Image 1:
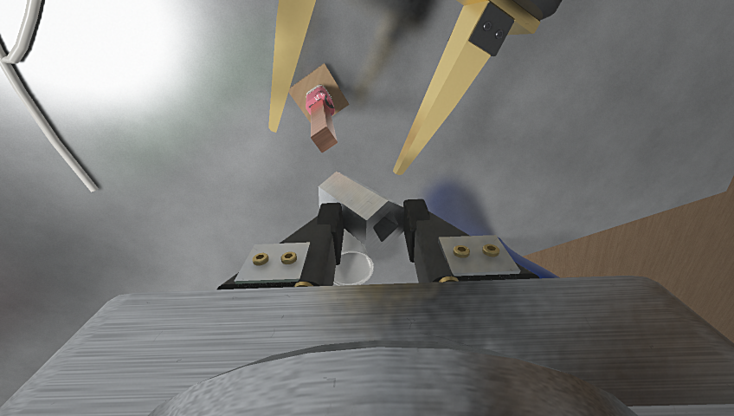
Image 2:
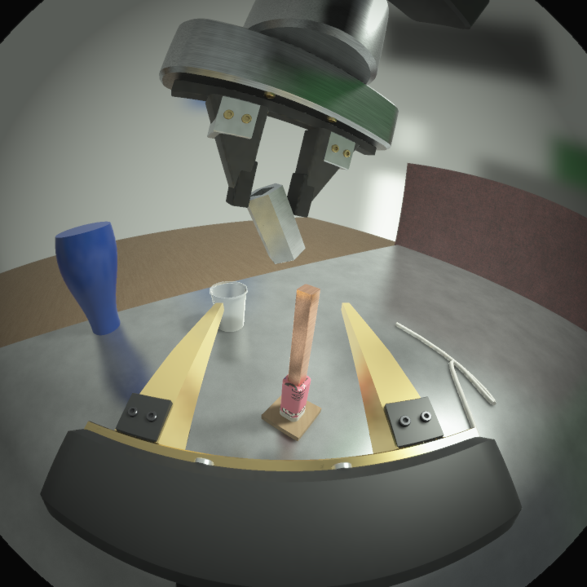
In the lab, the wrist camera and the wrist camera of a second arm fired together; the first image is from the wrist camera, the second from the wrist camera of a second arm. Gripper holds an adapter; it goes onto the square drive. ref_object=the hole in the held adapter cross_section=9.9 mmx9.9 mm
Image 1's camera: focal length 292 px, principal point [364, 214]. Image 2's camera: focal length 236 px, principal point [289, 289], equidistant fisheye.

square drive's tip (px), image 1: [324, 140]
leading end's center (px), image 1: [336, 193]
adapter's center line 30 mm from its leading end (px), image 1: [373, 218]
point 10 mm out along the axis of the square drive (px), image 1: [325, 146]
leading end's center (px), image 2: [286, 252]
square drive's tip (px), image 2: [308, 289]
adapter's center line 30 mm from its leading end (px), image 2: [267, 205]
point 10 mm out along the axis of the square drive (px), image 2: [310, 271]
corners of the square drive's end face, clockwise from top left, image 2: [296, 289], [305, 283], [320, 288], [312, 295]
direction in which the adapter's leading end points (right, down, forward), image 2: [0.32, 0.73, 0.60]
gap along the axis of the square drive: 13.1 mm
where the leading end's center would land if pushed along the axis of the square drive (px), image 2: [285, 274]
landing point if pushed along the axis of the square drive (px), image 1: [334, 181]
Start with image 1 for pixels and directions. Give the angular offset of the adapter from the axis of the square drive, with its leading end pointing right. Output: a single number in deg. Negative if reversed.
-26.5
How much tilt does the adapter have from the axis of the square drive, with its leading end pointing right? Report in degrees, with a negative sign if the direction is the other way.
-26.5
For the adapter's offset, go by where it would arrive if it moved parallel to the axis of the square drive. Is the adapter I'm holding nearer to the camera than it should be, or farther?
It's farther than it should be.
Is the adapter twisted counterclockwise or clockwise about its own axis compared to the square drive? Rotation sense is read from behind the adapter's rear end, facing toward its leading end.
clockwise
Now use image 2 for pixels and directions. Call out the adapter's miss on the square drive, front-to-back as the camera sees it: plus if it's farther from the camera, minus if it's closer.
+17.7 mm
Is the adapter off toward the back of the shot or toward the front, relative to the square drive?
Toward the back
